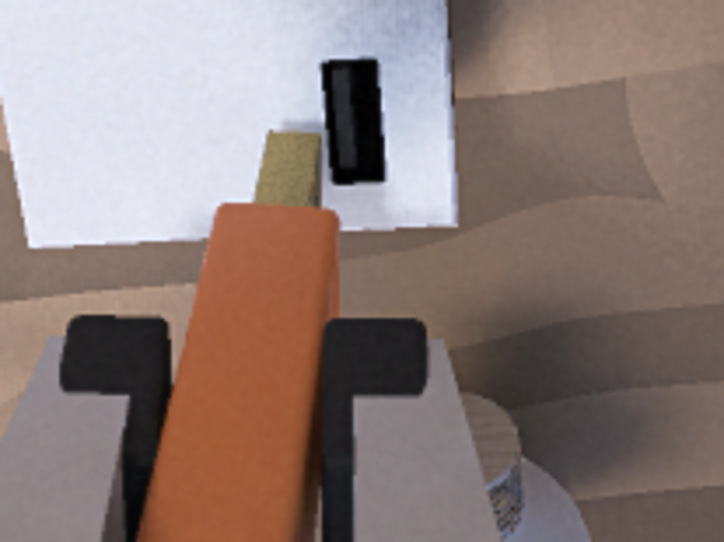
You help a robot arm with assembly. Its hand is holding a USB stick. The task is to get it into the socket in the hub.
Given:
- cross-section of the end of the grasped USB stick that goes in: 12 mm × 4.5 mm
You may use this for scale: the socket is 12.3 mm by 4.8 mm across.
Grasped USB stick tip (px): (294, 190)
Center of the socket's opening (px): (354, 122)
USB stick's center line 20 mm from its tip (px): (266, 347)
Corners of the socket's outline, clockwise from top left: (319, 60), (378, 57), (387, 182), (331, 185)
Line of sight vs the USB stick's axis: 36°
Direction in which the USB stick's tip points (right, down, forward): [0.09, -0.51, 0.85]
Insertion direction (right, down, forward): [0.02, -0.48, 0.88]
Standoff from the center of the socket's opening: 4.5 mm
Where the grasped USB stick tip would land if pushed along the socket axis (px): (296, 161)
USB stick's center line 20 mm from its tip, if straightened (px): (285, 339)
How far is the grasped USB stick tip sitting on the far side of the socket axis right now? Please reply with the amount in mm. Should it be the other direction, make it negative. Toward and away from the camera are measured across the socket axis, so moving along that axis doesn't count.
4.0
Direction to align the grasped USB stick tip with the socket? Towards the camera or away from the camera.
Towards
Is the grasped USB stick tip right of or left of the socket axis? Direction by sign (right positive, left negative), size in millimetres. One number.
-4.8
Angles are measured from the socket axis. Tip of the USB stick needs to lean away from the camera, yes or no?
Yes
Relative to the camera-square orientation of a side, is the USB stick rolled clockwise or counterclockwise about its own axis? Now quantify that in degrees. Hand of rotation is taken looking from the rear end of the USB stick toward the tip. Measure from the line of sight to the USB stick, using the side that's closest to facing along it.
8° counterclockwise
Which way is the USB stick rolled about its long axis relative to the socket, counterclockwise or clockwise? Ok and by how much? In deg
5° clockwise
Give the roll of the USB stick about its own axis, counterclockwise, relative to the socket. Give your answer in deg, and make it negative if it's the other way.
-5
